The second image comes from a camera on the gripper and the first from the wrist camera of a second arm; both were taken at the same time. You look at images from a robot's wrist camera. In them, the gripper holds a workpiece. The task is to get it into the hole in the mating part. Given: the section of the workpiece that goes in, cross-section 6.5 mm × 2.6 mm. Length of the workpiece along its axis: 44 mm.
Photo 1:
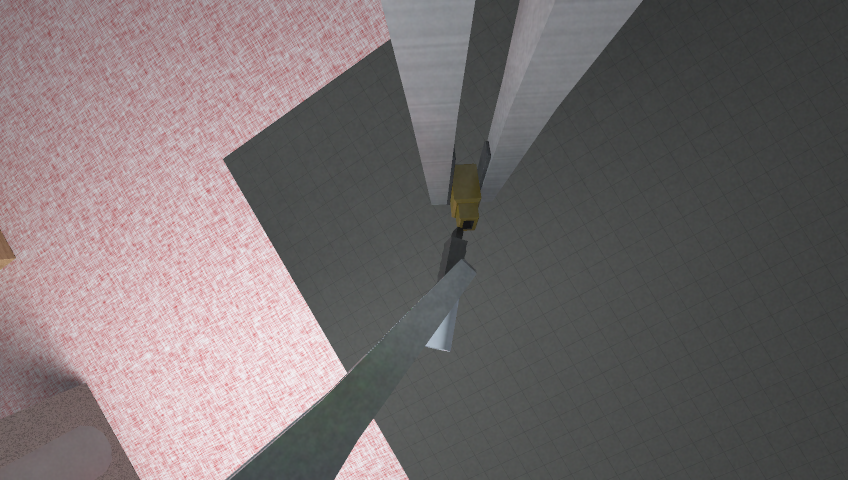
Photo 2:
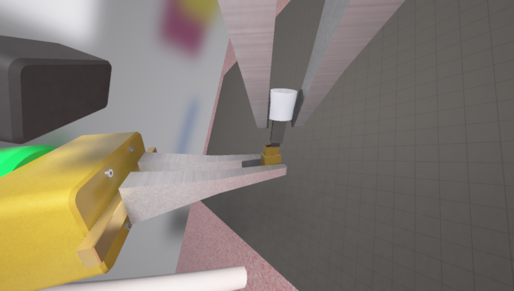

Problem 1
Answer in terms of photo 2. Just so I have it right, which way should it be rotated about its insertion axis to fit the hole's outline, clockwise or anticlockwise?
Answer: Anticlockwise

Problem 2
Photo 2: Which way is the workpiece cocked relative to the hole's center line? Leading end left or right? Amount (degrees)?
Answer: 6° left

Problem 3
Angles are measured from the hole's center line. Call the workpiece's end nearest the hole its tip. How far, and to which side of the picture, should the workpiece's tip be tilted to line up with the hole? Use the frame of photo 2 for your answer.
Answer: 6° to the right

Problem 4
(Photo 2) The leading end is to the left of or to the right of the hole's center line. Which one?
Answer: Right

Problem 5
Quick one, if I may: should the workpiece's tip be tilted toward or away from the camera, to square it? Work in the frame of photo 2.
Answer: Toward

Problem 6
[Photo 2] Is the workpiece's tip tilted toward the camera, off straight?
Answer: No.

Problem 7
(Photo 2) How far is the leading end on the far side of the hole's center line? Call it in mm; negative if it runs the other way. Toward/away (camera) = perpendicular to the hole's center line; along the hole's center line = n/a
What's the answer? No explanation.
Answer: -2.6

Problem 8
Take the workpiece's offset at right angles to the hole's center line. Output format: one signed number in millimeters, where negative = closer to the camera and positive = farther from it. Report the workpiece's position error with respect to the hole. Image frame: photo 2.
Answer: -2.6

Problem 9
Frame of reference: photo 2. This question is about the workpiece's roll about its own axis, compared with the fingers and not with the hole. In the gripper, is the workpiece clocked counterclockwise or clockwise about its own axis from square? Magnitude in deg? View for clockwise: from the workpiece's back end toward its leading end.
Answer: 1° clockwise
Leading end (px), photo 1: x=457, y=229
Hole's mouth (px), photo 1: x=467, y=225
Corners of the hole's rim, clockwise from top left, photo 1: x=464, y=221, x=473, y=220, x=471, y=229, x=462, y=229
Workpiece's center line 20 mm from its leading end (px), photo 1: x=448, y=278
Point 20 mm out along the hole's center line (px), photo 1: x=474, y=275
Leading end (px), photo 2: x=275, y=146
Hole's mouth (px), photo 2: x=270, y=145
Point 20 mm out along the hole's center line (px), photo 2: x=271, y=121
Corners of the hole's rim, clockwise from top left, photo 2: x=265, y=145, x=274, y=144, x=276, y=145, x=267, y=147
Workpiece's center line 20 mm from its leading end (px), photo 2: x=278, y=124
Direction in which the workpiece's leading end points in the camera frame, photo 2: [-0.06, 0.80, 0.60]
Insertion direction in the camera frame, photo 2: [0.02, 0.92, 0.38]
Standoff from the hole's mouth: 0.6 mm
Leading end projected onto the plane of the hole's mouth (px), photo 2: x=275, y=146
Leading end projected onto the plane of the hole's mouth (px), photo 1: x=457, y=228

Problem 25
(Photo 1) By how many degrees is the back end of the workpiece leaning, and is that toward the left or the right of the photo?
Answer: 15°, toward the left.
